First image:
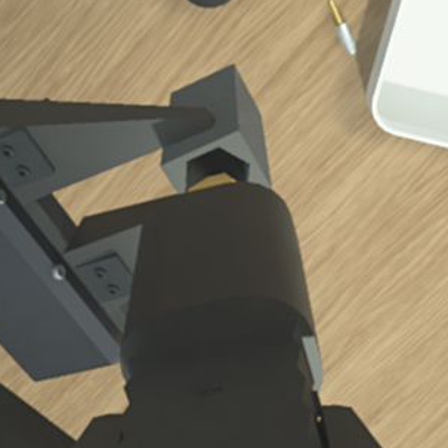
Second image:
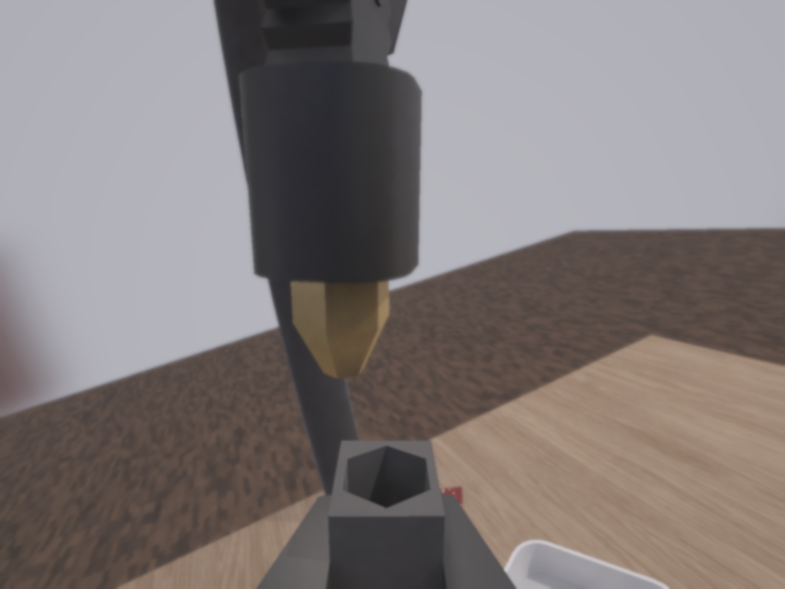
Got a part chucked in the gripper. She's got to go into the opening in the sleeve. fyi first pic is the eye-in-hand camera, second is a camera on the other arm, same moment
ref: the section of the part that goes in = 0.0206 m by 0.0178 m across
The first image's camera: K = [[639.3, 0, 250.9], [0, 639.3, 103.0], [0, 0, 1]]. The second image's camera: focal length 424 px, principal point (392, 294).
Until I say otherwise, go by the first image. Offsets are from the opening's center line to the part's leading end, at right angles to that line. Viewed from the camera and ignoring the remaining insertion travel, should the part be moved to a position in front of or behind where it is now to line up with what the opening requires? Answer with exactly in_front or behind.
behind

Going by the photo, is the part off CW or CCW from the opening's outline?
It's off 11.8° CW.

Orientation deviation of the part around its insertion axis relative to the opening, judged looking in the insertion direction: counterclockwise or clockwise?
clockwise

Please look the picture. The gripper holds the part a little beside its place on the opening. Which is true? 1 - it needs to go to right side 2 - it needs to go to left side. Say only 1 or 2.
2

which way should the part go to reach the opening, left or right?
left
